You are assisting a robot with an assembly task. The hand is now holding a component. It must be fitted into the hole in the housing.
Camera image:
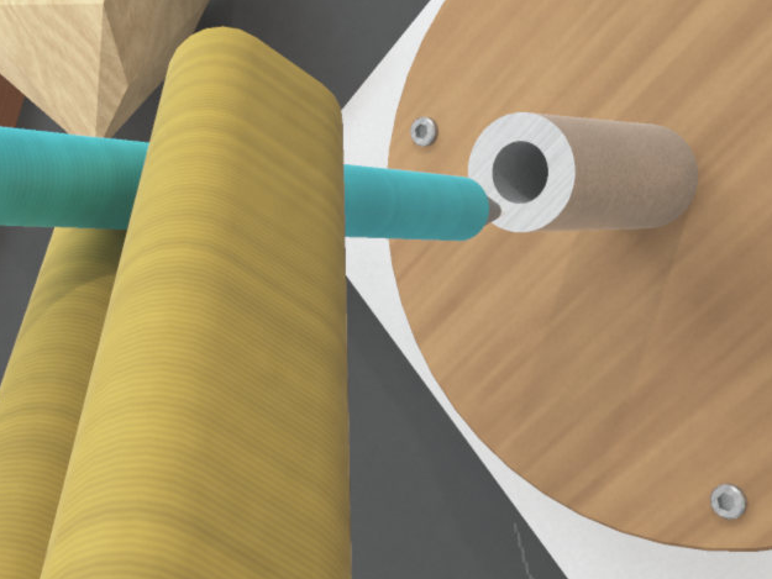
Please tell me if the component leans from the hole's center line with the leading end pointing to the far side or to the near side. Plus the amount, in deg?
Far side, 3 degrees
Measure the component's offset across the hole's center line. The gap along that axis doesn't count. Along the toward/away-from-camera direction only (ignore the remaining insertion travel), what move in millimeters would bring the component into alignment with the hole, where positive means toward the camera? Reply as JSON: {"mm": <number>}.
{"mm": -2.7}
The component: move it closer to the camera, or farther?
Farther
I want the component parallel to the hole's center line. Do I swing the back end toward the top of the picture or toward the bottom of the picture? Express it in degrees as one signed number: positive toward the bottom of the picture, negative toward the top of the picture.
2
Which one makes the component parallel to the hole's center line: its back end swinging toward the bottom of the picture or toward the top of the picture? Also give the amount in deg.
Down, 2 degrees
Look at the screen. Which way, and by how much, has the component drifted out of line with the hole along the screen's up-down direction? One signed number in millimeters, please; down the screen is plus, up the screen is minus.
+5.2 mm
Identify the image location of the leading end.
(503, 211)
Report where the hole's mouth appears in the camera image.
(519, 172)
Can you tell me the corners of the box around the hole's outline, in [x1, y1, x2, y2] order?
[492, 141, 548, 203]
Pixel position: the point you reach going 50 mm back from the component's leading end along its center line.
(265, 195)
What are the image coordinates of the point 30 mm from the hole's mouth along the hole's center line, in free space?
(387, 168)
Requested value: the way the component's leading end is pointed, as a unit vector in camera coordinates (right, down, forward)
[0.65, 0.03, 0.76]
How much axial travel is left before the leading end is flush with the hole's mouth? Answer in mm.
8.7 mm
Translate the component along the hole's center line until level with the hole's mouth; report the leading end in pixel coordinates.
(537, 211)
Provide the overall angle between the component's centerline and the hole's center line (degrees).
4 degrees
